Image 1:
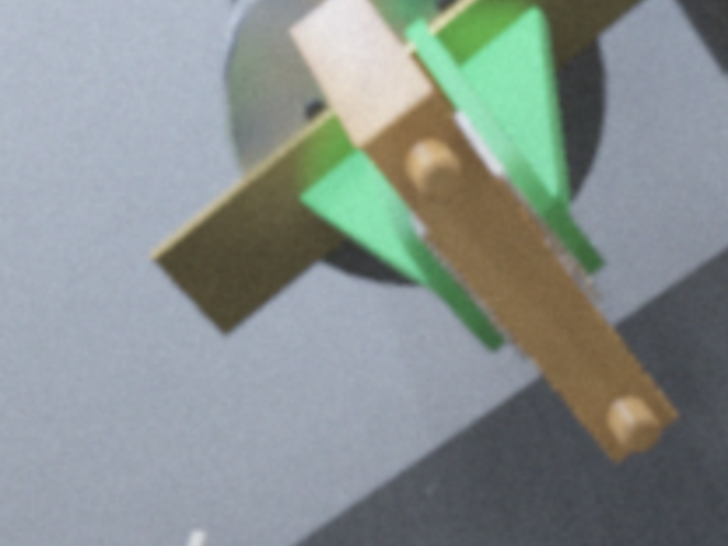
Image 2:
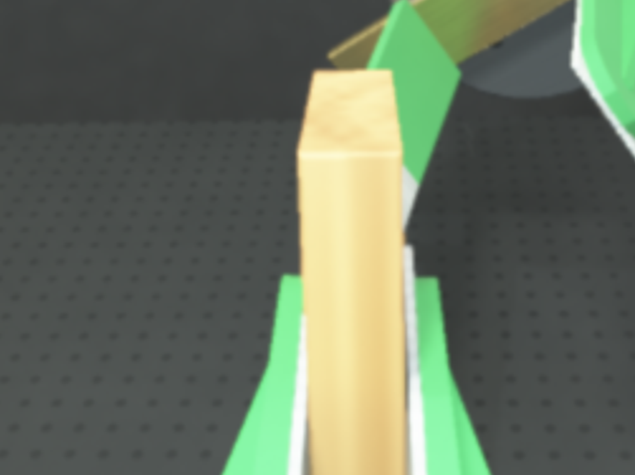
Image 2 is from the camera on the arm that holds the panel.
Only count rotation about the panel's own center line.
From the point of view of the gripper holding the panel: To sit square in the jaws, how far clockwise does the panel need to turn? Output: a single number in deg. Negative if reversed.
2

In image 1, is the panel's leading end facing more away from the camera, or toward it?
toward
